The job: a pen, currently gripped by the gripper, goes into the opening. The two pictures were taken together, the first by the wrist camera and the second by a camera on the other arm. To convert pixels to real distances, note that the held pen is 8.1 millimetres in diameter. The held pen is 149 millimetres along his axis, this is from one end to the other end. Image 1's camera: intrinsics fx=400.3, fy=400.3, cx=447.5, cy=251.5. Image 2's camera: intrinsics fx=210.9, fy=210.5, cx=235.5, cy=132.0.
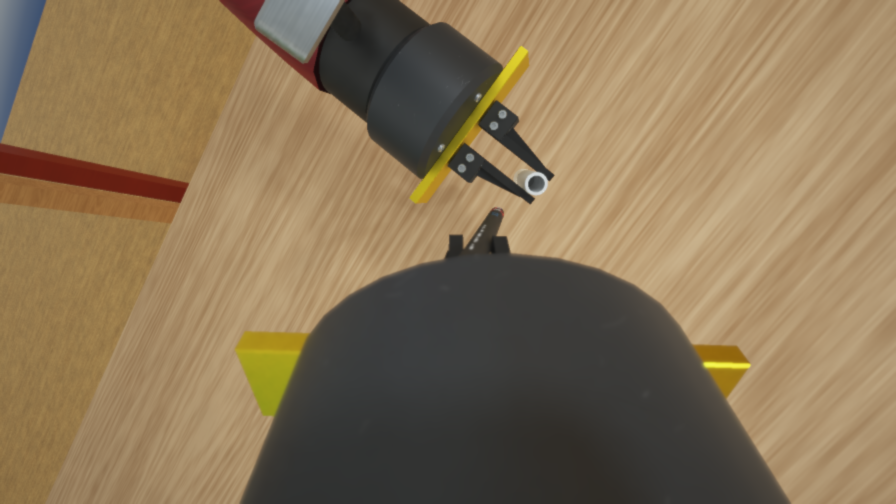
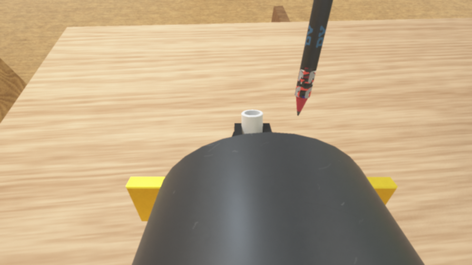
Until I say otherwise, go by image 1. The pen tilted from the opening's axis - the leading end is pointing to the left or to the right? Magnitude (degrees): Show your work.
Leading end at (498,211)
50 mm back along its center line: (491,224)
If it were straight, that would be at (506,226)
The difference has a component of 15.1 px to the left
At about 2.17 px/mm, that's 15.1 / 2.17 = 7.0 mm
Its rear end leans asin(7.0 / 50) = 8° that way, so its leading end points to the right
Answer: 8° right

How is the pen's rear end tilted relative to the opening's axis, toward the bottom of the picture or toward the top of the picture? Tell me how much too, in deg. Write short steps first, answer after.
Leading end at (498,211)
50 mm back along its center line: (491,224)
If it were straight, that would be at (506,226)
The difference has a component of 1.8 px toward the top of the picture
At about 2.13 px/mm, that's 1.8 / 2.13 = 0.8 mm
Its rear end leans asin(0.8 / 50) = 1° that way, so its leading end points toward the bottom of the picture
Answer: 1° up

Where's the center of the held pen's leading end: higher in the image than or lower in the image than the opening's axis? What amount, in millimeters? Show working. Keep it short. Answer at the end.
Leading end at (498,211), opening at (536,184)
Gap along the axis ≈ 0.2 mm
Pushed straight in, it lands at (498,211)
Its miss has a component of 27.5 px toward the bottom of the picture
Scale that way ≈ 1.74 px/mm
Offset = 27.5 / 1.74 = 15.8 mm
Answer: 15.8 mm lower

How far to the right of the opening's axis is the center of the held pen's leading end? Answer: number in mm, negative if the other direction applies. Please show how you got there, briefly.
Leading end at (498,211), opening at (536,184)
Gap along the axis ≈ 0.2 mm
Pushed straight in, it lands at (498,211)
Its miss has a component of 37.0 px to the left
Scale that way ≈ 1.74 px/mm
Offset = 37.0 / 1.74 = 21.3 mm
Answer: -21.3
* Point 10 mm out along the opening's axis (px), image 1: (539,185)
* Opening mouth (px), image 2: (252,112)
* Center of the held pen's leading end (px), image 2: (297,115)
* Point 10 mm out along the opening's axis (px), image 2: (252,96)
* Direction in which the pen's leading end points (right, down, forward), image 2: [-0.05, 0.86, 0.51]
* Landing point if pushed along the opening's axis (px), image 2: (297,115)

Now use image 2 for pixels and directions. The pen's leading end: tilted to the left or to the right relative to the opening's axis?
Left
